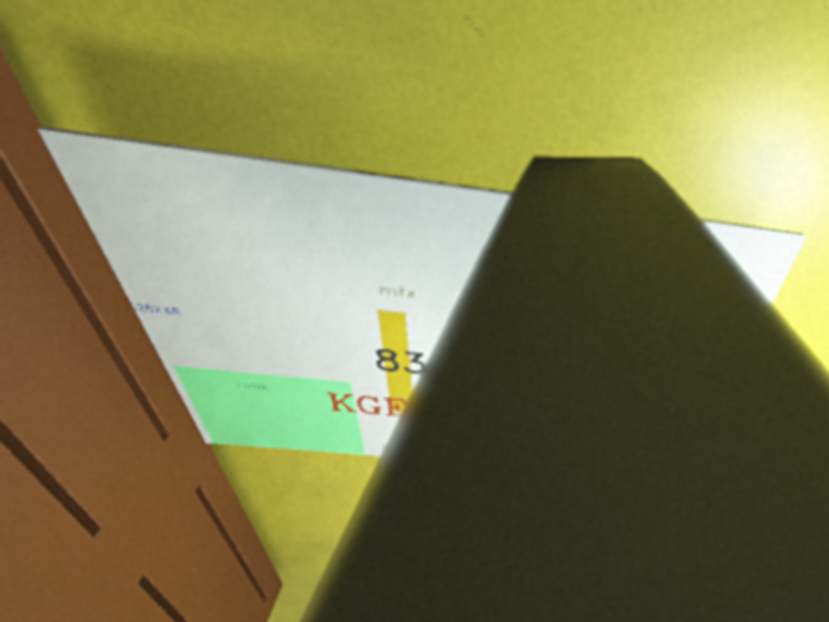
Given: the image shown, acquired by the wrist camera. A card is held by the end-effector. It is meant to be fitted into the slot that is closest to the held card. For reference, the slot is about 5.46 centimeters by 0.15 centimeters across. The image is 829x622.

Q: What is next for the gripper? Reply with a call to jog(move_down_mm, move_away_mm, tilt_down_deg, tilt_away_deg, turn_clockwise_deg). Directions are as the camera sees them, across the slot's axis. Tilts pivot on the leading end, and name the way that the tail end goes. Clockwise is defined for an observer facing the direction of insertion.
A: jog(0.0, 0.2, 0, 0, 0)

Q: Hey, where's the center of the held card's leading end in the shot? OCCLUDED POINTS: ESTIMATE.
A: [143, 322]

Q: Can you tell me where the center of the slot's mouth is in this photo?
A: [94, 317]

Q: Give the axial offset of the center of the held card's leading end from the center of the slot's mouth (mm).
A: 6.4 mm

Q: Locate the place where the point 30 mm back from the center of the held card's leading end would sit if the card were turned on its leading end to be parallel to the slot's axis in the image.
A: [367, 344]

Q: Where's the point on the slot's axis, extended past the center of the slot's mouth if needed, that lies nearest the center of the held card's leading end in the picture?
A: [144, 322]

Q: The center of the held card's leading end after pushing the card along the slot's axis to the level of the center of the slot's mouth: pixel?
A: [93, 317]

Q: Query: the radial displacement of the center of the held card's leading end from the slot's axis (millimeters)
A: 0.2 mm
